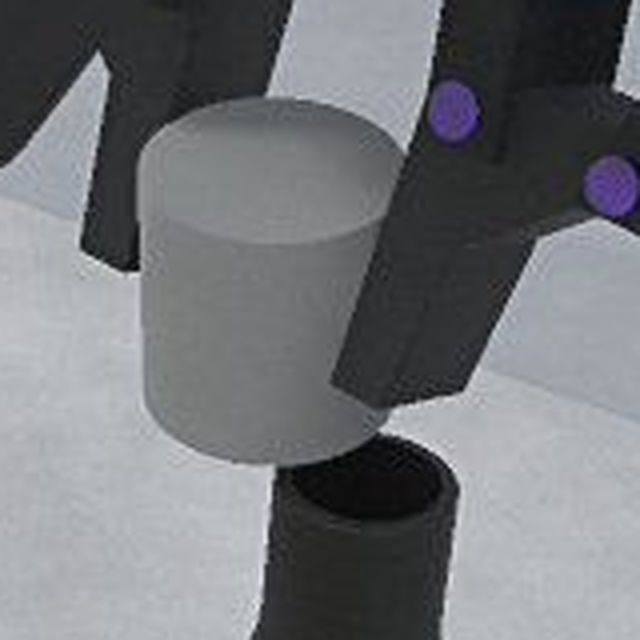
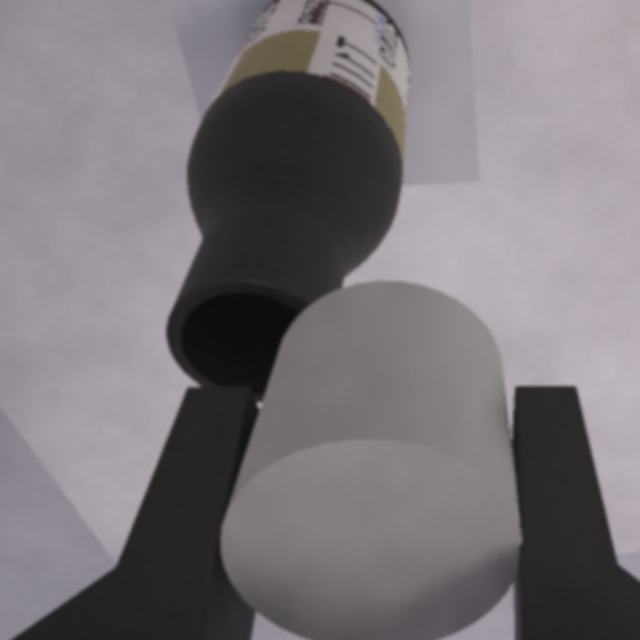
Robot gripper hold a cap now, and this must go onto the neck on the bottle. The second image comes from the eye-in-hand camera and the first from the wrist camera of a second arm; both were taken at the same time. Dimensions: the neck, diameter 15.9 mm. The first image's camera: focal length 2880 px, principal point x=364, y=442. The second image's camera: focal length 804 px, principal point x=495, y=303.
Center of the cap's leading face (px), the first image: x=270, y=389
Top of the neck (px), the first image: x=367, y=478
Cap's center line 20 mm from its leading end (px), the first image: x=273, y=197
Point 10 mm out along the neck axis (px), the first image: x=378, y=378
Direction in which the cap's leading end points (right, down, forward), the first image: [-0.03, 0.79, 0.62]
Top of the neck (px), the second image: x=250, y=346
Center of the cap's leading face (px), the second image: x=391, y=377
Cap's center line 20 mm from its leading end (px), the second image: x=376, y=526
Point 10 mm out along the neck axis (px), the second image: x=229, y=419
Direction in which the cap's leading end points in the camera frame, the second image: [-0.05, -0.50, 0.86]
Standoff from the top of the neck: 1.3 mm
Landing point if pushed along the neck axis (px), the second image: x=392, y=368
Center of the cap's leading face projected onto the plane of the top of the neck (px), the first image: x=269, y=402
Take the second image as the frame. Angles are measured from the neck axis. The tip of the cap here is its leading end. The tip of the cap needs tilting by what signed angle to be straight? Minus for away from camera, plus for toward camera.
+6°
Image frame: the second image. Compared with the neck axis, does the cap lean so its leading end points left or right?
Right
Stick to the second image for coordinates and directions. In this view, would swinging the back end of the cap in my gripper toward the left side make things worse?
Yes
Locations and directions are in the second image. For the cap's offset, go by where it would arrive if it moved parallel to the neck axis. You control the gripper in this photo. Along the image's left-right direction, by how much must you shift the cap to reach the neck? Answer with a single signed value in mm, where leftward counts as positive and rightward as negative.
+14.0 mm
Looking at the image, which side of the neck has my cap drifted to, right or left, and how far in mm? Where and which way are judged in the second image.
Right, 14.0 mm
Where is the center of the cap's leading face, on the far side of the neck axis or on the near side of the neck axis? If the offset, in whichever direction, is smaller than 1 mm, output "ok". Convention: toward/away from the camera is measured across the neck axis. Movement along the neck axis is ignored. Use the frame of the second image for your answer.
ok
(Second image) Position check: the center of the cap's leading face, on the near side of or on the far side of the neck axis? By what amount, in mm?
Far side, 0.1 mm
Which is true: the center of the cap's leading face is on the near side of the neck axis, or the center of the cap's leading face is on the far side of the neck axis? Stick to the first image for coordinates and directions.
Far side
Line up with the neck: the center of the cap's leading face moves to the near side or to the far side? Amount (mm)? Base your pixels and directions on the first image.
Near side, 10.6 mm
